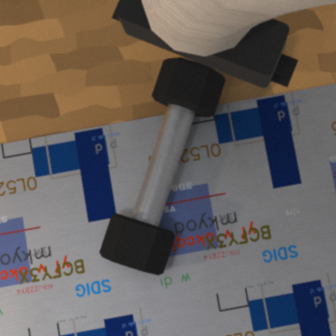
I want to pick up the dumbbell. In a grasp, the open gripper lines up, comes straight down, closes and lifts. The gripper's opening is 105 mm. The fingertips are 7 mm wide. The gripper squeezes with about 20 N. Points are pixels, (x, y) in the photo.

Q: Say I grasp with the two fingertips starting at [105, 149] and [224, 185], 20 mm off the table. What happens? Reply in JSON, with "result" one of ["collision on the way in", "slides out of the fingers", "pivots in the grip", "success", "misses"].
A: {"result": "success"}
